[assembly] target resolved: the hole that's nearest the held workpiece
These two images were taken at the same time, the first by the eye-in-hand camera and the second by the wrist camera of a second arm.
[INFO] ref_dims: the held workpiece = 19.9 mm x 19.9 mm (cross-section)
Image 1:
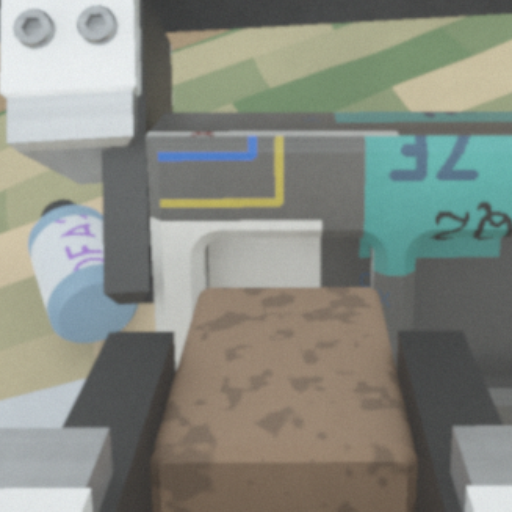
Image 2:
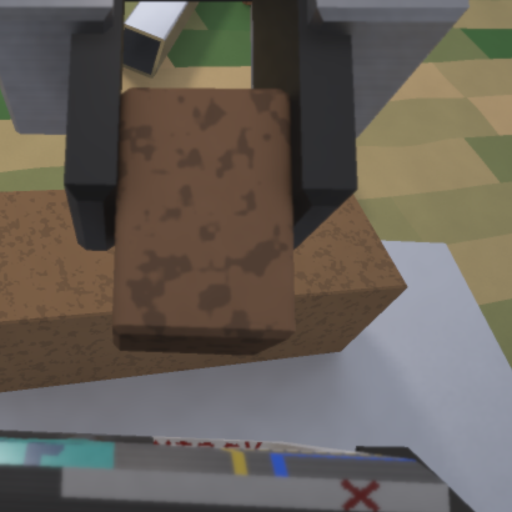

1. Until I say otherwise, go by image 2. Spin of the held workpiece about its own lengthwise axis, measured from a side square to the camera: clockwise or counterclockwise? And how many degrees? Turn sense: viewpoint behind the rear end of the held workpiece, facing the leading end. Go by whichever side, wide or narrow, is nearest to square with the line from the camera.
Counterclockwise, 7°
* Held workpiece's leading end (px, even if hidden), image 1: [289, 365]
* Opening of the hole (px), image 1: [289, 321]
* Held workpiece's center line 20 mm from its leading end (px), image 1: [286, 484]
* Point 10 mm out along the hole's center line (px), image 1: [288, 361]
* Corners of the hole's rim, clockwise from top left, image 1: [201, 242], [375, 241], [371, 396], [207, 396]
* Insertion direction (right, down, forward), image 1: [-0.01, -0.25, 0.97]
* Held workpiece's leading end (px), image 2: [193, 345]
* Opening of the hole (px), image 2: [193, 442]
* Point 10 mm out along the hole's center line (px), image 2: [193, 358]
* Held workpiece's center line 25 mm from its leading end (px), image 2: [195, 155]
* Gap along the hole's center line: 12 mm
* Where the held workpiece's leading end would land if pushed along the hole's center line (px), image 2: [192, 442]
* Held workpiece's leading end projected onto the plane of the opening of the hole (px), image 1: [289, 318]

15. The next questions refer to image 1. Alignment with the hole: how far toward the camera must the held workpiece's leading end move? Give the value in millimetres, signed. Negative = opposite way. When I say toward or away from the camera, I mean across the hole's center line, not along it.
0
